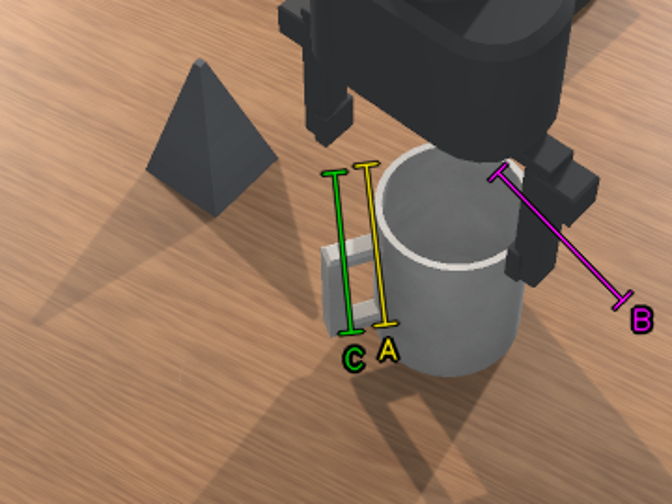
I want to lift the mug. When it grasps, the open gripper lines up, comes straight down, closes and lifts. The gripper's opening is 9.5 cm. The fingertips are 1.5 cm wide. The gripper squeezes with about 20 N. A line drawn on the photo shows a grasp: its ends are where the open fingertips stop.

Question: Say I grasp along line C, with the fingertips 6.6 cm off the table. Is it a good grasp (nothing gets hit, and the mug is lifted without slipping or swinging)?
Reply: Yes.
